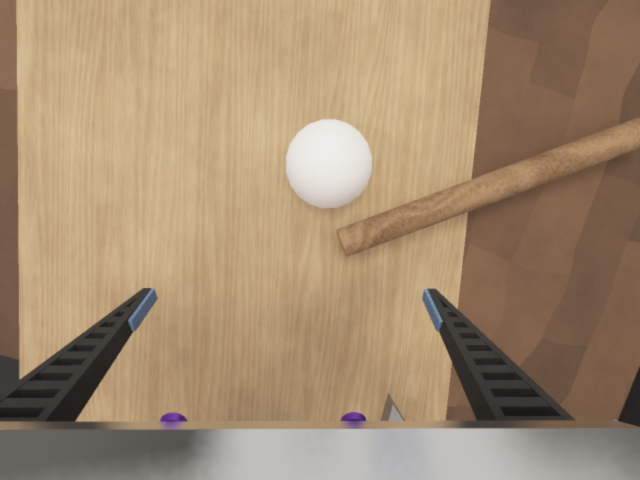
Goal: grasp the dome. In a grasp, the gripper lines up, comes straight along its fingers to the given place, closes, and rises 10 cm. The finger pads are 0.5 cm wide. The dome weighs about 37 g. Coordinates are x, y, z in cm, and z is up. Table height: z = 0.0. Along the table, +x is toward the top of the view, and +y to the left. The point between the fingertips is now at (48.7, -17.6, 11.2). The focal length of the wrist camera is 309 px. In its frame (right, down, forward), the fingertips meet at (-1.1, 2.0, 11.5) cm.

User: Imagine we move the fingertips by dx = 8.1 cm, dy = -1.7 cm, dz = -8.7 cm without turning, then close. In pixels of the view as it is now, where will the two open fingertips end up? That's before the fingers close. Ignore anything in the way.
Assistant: (250, 132) and (406, 133)

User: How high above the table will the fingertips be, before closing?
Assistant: 2.5 cm

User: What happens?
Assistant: It slips out as the fingers close.

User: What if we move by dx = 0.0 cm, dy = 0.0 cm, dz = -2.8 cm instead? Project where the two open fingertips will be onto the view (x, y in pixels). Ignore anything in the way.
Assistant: (188, 277) and (402, 278)

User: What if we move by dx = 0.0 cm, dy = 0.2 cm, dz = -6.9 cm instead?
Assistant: (213, 264) and (379, 264)

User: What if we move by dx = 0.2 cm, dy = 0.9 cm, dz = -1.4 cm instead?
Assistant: (151, 280) and (389, 280)
